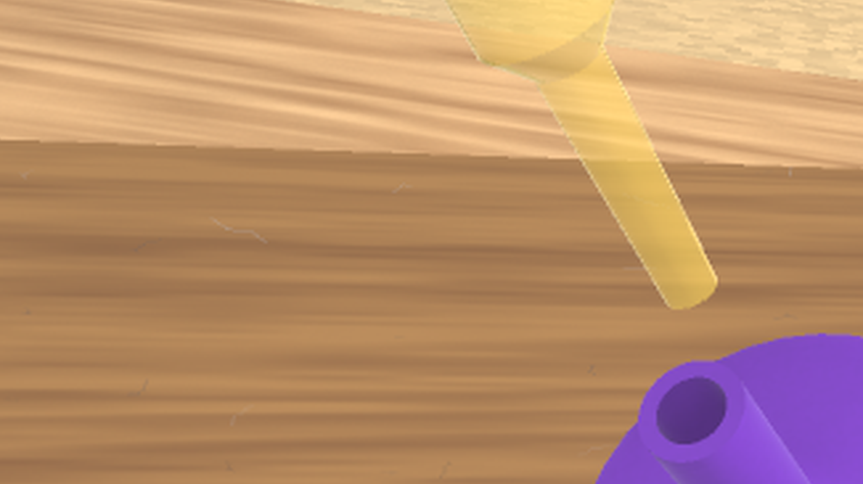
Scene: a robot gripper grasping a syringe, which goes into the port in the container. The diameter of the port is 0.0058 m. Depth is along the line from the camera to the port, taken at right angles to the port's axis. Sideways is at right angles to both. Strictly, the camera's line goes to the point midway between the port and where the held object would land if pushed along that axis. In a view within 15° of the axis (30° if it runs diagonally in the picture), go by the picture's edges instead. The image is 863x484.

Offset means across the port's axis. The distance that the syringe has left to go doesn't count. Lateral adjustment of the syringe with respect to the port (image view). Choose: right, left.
Left
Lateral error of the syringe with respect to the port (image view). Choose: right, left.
Right
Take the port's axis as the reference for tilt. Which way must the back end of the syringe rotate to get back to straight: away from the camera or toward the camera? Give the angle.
Toward the camera, 19°
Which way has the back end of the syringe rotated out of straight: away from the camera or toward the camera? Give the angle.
Away from the camera, 19°
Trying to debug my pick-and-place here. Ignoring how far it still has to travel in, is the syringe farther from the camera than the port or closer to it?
Farther
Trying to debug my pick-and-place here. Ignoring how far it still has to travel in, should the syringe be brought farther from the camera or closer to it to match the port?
Closer
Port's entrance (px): (691, 410)
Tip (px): (691, 290)
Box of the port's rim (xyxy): [656, 377, 726, 444]
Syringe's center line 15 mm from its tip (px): (600, 122)
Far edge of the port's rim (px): (674, 385)
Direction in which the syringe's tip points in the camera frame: [0.37, 0.77, 0.53]
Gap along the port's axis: 10 mm
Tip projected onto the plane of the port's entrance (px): (736, 358)
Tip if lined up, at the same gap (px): (642, 345)
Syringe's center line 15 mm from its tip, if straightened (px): (609, 167)
